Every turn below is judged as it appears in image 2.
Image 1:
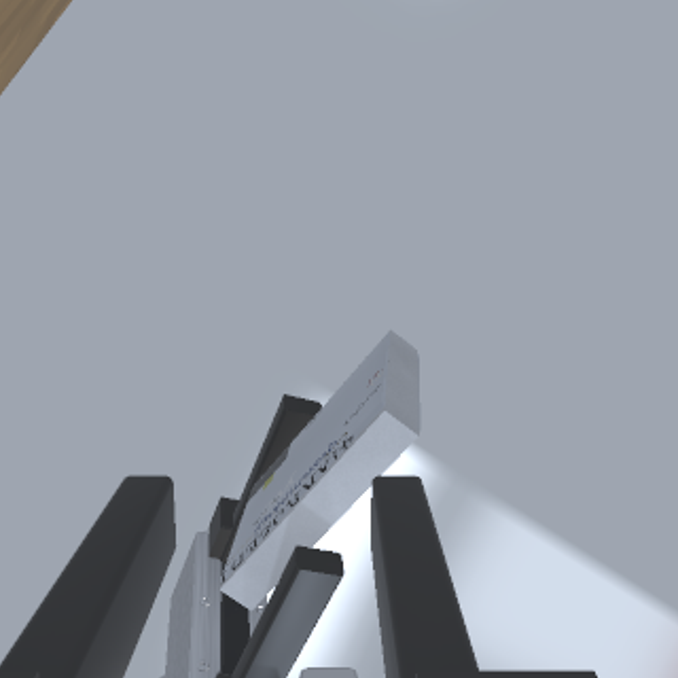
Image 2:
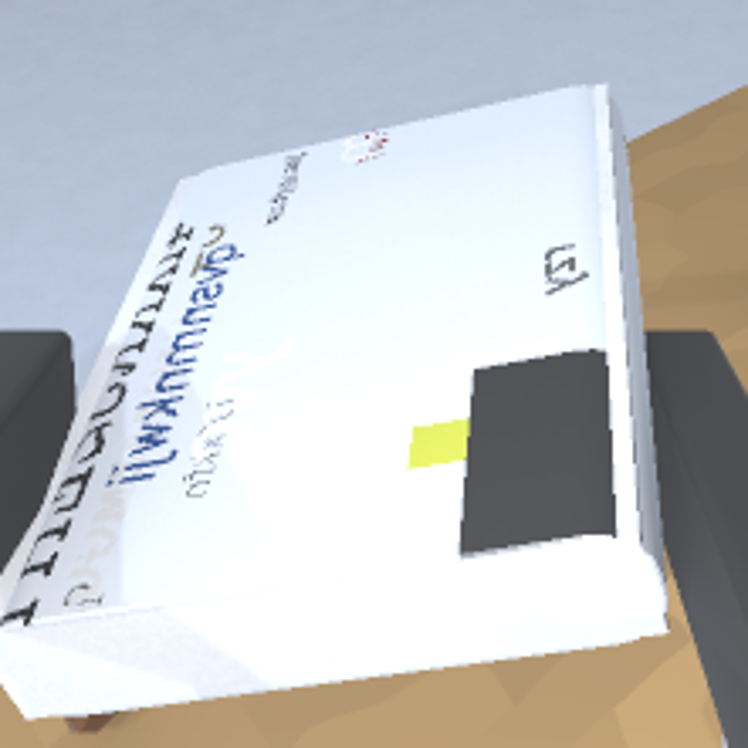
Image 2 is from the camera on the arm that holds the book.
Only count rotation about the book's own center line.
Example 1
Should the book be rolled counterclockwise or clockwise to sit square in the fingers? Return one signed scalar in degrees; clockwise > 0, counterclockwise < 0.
17

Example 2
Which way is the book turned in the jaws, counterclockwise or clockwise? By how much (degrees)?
counterclockwise, 17°
